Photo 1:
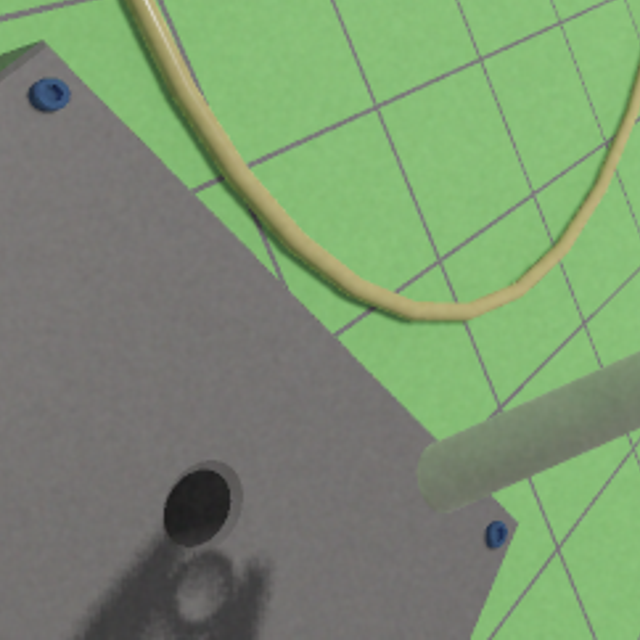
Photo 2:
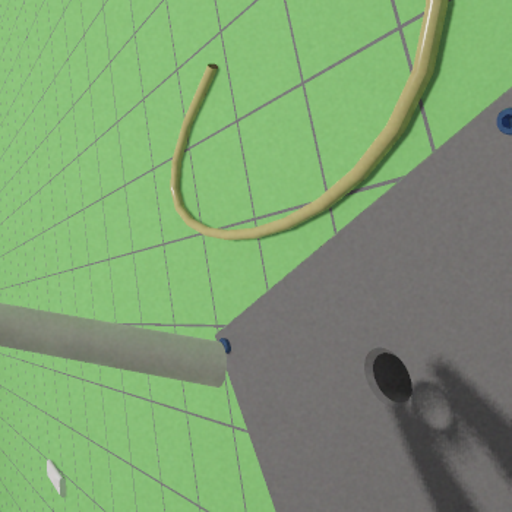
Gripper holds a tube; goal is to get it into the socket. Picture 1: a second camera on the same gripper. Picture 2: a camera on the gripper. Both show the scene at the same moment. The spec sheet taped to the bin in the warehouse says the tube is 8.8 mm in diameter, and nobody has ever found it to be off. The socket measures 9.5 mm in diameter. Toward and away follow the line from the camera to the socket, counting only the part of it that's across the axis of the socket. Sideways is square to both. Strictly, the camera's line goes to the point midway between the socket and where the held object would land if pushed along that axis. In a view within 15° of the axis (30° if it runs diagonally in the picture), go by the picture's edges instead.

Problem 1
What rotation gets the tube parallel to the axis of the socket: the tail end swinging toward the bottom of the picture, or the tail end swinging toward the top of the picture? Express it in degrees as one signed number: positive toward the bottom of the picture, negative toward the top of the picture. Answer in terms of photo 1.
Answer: 12.1

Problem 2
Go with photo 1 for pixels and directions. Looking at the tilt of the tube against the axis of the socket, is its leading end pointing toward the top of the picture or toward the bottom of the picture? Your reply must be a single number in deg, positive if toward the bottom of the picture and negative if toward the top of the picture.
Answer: 12.1

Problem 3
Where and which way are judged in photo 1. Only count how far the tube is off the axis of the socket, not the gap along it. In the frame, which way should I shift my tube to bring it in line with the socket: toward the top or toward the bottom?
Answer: top

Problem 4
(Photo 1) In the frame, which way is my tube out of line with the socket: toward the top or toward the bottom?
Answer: bottom

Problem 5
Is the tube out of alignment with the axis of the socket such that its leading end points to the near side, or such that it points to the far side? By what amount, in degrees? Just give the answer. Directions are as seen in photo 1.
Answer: Near side, 5.2 degrees

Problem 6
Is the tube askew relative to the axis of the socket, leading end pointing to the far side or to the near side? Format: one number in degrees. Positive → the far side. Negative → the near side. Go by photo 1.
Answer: -5.2

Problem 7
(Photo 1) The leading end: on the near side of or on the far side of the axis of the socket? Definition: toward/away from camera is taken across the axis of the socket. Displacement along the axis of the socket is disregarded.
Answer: Far side
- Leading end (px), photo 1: (441, 477)
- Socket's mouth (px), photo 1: (203, 506)
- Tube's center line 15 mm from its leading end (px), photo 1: (542, 433)
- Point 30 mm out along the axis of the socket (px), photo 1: (383, 473)
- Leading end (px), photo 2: (217, 364)
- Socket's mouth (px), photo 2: (387, 377)
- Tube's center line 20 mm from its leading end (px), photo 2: (112, 344)
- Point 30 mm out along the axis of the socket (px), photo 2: (236, 377)
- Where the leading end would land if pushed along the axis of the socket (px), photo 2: (398, 363)
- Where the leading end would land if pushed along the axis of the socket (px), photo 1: (232, 515)
